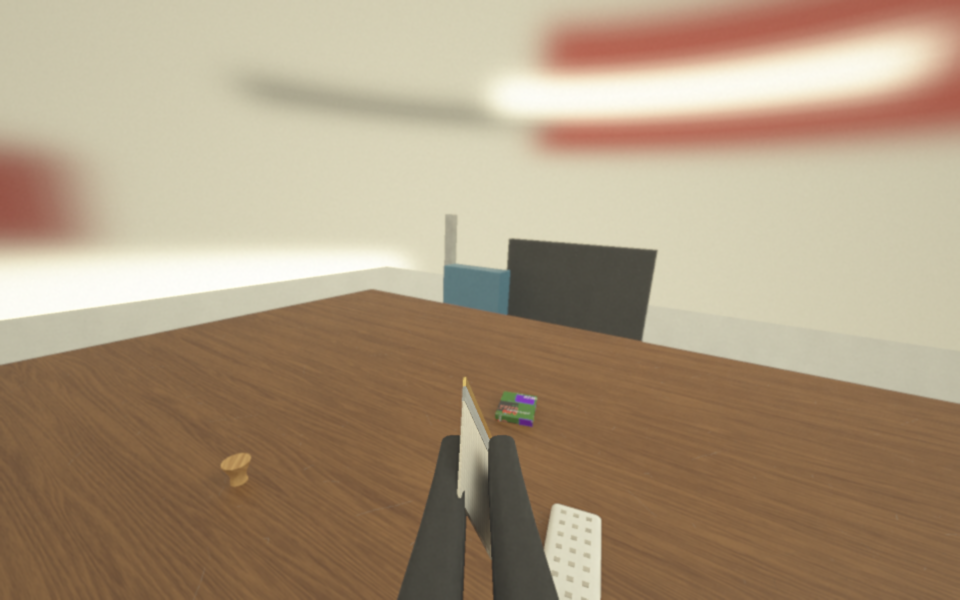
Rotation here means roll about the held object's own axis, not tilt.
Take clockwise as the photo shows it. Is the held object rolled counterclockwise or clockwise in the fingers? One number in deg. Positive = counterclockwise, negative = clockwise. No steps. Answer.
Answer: 19
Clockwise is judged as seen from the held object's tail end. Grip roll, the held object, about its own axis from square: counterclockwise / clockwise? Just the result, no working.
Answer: counterclockwise
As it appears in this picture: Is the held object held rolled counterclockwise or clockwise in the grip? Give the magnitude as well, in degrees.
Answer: counterclockwise, 19 deg
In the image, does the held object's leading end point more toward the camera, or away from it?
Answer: away
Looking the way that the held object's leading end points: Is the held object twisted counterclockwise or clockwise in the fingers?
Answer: counterclockwise
